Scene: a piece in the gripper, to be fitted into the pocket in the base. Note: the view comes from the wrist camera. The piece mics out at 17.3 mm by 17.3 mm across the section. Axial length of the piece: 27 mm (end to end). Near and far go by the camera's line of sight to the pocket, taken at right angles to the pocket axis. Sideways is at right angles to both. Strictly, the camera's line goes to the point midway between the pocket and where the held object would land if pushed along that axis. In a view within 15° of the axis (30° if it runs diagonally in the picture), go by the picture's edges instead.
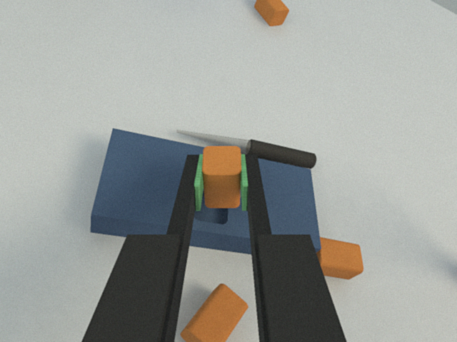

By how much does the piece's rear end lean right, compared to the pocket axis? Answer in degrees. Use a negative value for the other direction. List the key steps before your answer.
Leading end at (222, 194)
20 mm back along its center line: (222, 169)
If it were straight, that would be at (235, 173)
The difference has a component of 13.9 px left
At about 2.16 px/mm, that's 13.9 / 2.16 = 6.4 mm
Its rear end leans asin(6.4 / 20) = 19° that way, so its leading end points right
=> -19

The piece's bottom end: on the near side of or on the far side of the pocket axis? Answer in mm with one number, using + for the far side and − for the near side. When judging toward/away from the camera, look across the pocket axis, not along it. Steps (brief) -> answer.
Leading end at (222, 194), pocket at (211, 206)
Gap along the axis ≈ 8.6 mm
Pushed straight in, it lands at (217, 202)
Its miss has a component of 7.2 px to the far side
Scale that way ≈ 1.63 px/mm
Offset = 7.2 / 1.63 = 4.4 mm
=> +4.4

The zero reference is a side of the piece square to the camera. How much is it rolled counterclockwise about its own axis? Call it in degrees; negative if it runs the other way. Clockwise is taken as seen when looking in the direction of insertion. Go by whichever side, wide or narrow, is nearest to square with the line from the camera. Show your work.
Across its leading end, its midline runs from (206, 194) to (238, 194)
Square to the camera, that would run from (206, 194) to (238, 193)
So it's rolled about 2° clockwise
=> -2

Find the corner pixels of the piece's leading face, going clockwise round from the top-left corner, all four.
(206, 181), (238, 181), (239, 207), (205, 207)

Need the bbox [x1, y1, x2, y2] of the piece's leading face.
[205, 181, 239, 207]

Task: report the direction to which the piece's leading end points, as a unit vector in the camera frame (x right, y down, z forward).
[0.00, 0.64, 0.77]

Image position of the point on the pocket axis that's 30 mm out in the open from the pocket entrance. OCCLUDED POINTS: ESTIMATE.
(229, 176)
